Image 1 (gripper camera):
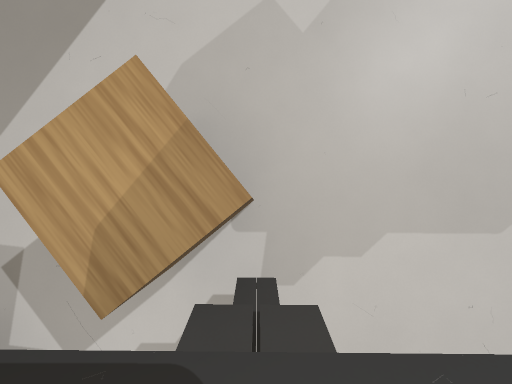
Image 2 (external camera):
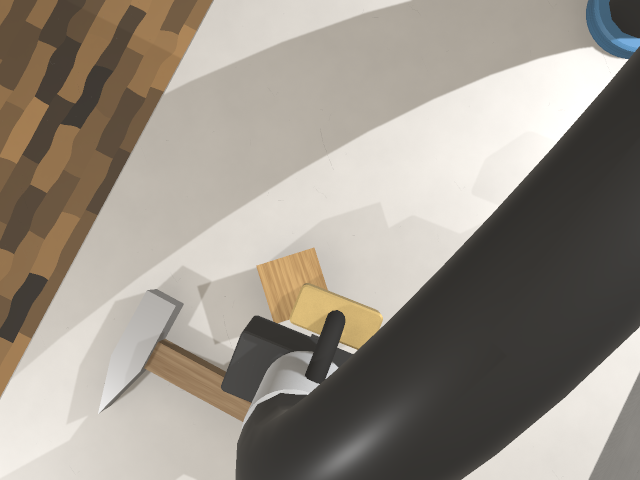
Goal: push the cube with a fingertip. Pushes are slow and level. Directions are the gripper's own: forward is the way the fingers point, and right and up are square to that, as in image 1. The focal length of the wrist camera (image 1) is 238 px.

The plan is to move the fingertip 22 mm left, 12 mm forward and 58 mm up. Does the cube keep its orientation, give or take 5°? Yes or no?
No

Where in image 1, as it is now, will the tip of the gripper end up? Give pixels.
[209, 166]

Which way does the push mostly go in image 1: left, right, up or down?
up
